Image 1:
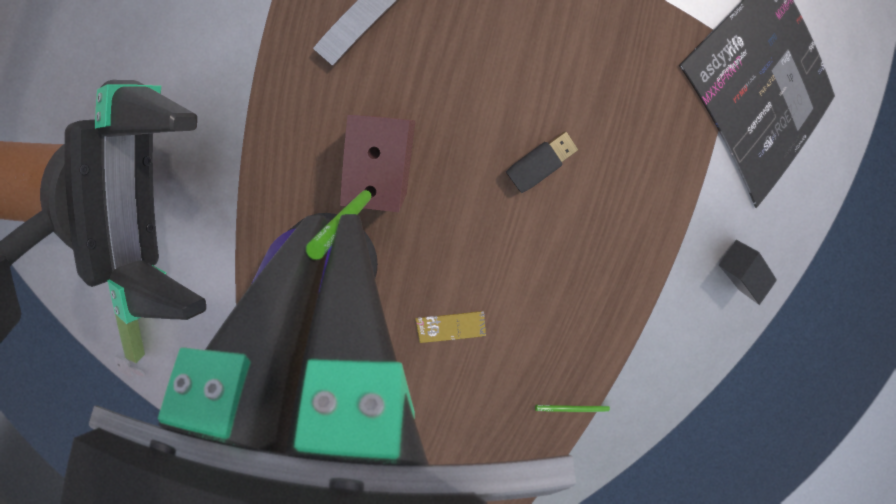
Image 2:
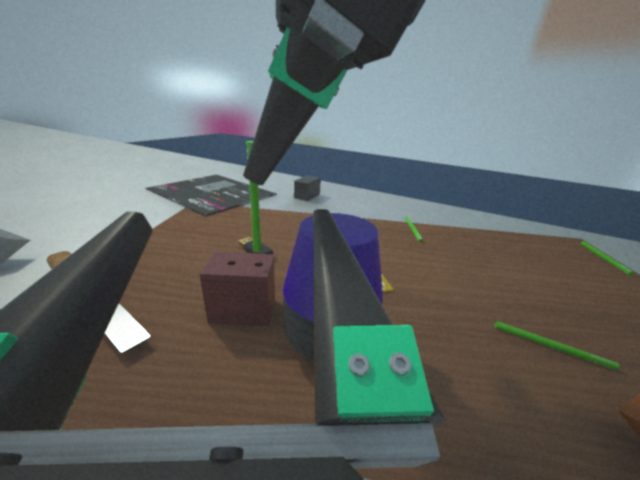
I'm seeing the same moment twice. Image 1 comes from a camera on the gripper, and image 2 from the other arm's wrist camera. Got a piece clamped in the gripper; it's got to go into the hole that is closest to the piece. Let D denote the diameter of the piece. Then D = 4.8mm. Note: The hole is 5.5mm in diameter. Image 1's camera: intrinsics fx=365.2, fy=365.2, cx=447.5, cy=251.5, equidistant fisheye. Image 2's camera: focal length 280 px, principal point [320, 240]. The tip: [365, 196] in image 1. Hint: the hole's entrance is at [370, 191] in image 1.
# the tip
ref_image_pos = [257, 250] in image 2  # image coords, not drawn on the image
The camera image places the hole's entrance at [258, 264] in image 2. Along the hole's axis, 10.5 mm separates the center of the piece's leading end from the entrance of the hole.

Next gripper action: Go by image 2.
It's lined up and straight, so push it straight in.
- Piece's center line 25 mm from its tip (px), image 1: [351, 211]
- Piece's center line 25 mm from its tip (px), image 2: [255, 212]
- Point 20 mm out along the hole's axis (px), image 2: [257, 236]
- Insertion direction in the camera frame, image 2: [-0.06, 0.89, 0.45]
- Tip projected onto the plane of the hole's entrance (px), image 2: [258, 264]
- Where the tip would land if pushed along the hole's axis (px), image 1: [370, 191]
